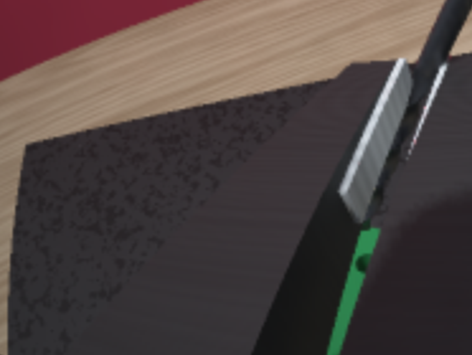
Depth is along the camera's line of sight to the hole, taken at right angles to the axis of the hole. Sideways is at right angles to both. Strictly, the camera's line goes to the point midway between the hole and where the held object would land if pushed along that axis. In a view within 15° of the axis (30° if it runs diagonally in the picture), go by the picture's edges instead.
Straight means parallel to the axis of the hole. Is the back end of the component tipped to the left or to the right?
right

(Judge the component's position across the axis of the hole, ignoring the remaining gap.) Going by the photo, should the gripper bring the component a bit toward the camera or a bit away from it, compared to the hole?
A bit toward the camera, 1.2 mm.
